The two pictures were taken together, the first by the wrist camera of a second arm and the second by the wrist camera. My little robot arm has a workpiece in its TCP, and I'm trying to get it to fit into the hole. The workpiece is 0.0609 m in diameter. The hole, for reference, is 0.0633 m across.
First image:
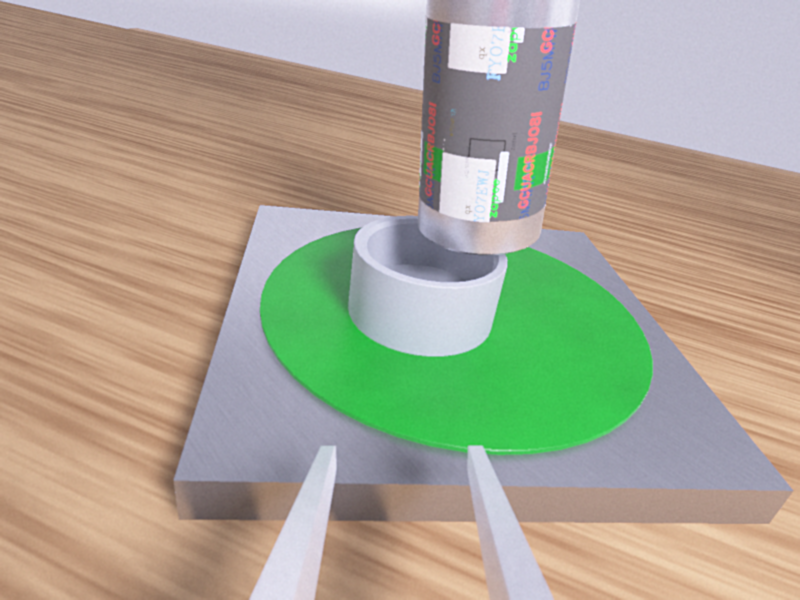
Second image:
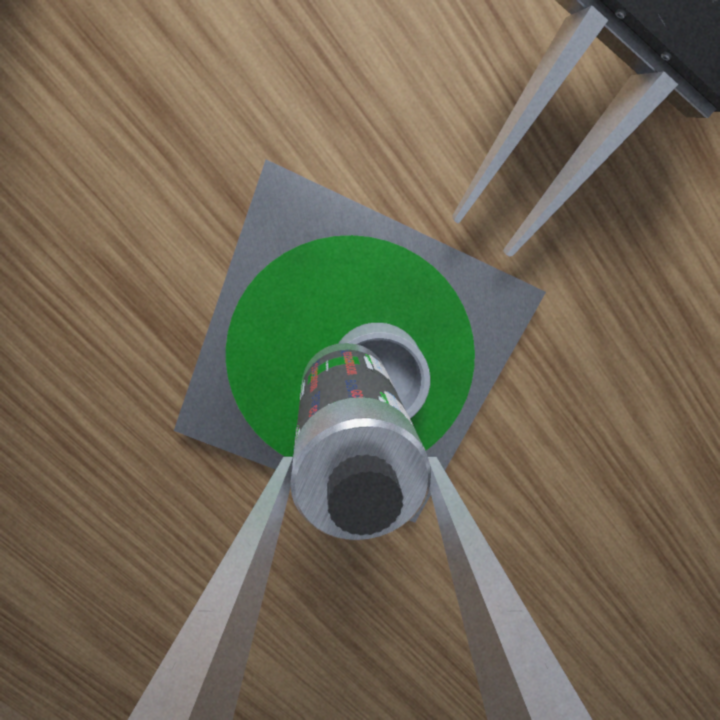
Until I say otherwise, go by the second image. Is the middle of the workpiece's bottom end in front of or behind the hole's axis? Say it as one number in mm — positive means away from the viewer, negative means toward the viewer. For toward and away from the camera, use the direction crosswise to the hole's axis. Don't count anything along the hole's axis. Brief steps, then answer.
The second image: leading end at [344, 383], hole at [379, 382]
The first image: leading end at [478, 228], hole at [431, 247]
Let g be the gap along the axis, d the offset away from the second image's camera, and s the offset to the right in the second image
s ≈ -24.8 mm
In the second image it looks -2.8 mm out along the axis: 0.33 g + 0.94 d + 0.12 s = -2.8
In the first image it looks 13.2 mm out along the axis: 0.9 g + 0.35 d - 0.26 s = 13.2
Solving: g = 8.6 mm, d = -2.8 mm
Answer: -2.8
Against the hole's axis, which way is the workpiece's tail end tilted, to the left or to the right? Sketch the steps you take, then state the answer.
Leading end at [344, 383]
50 mm back along its center line: [350, 414]
If it were straight, that would be at [341, 411]
The difference has a component of 8.4 px to the right
At about 1.69 px/mm, that's 8.4 / 1.69 = 5.0 mm
Its tail end leans asin(5.0 / 50) = 6° that way, so its leading end points to the left
Answer: right
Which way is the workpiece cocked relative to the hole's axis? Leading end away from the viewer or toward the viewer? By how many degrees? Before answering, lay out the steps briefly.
If it were straight, the workpiece would be seen about 19° from end-on
It's seen about 22° from end-on
Its tail end leans 22 - 19 = 3° away from the viewer, so its leading end points toward the viewer
Answer: toward, 3°
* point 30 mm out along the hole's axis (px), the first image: [441, 189]
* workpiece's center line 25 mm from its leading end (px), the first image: [483, 180]
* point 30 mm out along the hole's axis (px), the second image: [381, 397]
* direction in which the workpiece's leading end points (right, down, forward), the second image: [-0.10, -0.31, 0.95]
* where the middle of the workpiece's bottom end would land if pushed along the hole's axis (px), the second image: [345, 379]
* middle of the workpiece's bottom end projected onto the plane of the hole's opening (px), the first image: [474, 243]
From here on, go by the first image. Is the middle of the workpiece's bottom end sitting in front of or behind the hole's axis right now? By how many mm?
behind, 13.5 mm
